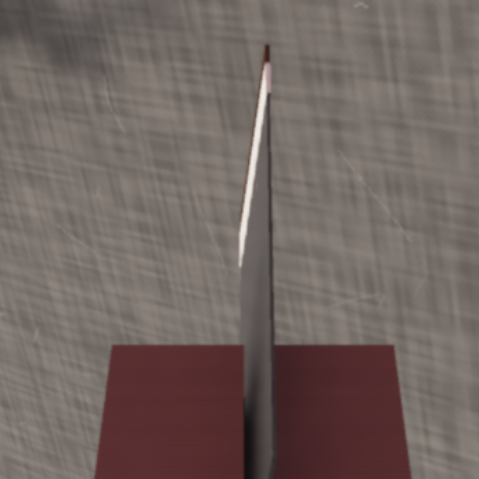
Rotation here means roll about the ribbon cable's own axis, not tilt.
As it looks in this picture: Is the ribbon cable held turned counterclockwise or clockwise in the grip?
Clockwise
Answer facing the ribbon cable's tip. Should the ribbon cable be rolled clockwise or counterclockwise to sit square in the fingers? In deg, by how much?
Clockwise, 7°
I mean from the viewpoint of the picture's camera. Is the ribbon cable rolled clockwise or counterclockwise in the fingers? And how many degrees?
Clockwise, 7°
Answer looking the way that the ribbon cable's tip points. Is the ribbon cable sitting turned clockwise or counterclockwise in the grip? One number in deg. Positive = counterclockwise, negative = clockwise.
-7
